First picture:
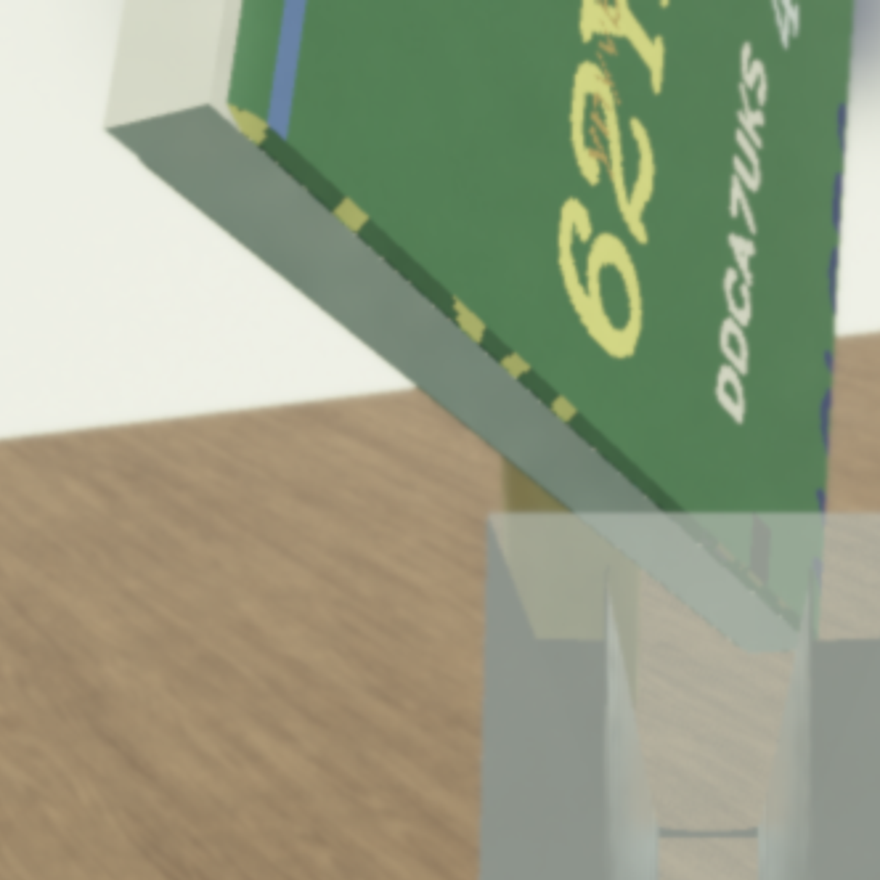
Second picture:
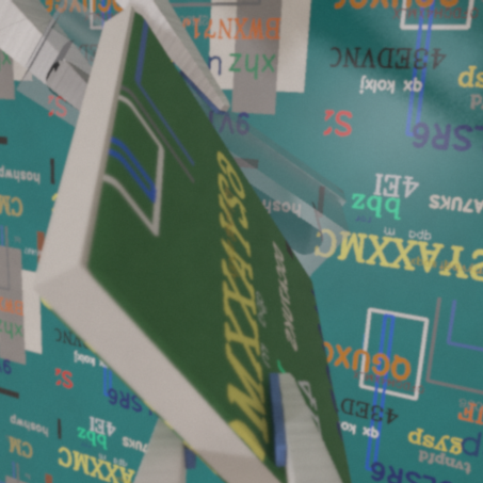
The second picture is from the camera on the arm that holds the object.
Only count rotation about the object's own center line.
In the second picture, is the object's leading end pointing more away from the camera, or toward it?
away

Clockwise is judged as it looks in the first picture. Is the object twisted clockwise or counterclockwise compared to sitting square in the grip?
clockwise
